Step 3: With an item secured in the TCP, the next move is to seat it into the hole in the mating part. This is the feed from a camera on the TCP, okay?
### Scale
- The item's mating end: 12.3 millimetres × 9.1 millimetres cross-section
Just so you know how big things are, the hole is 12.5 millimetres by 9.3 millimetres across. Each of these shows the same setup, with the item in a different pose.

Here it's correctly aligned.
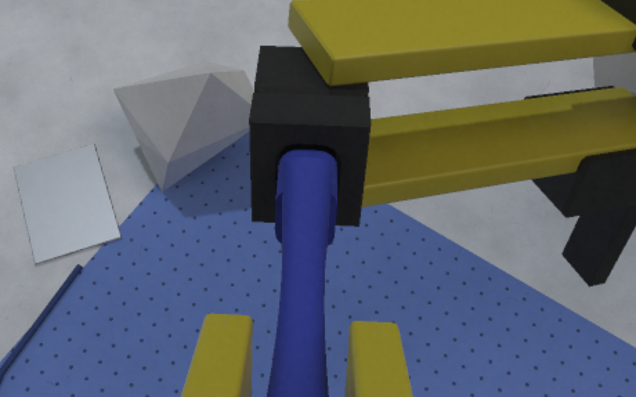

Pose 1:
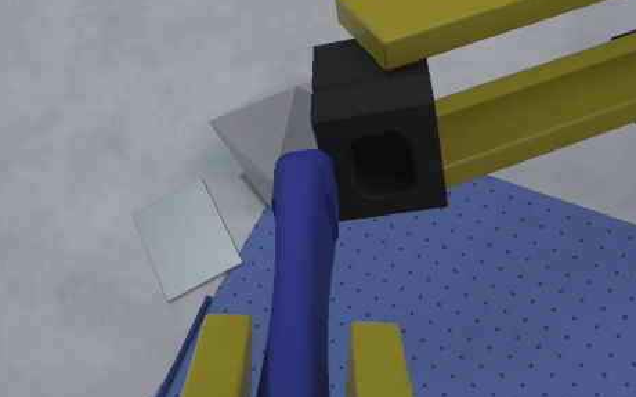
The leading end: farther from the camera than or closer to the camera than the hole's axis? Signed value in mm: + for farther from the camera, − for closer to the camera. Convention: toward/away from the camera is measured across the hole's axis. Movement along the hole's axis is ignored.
+2.0
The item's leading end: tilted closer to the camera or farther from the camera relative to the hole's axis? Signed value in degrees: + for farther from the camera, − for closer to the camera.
0
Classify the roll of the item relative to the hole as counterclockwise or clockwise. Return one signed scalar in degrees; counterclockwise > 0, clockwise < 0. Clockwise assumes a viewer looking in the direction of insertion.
-3

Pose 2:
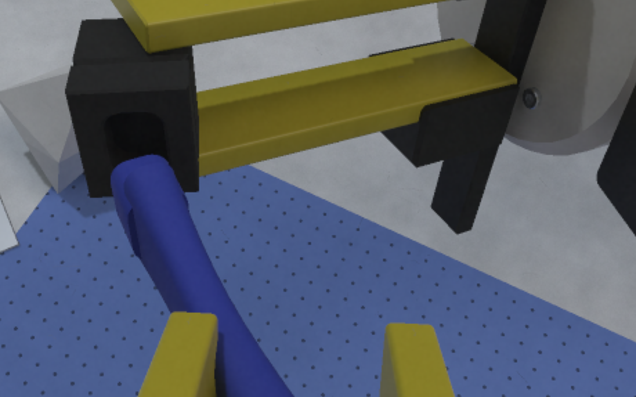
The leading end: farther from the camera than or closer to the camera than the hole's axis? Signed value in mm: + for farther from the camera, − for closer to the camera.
+2.5
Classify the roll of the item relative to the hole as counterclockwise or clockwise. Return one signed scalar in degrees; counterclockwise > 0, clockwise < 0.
0
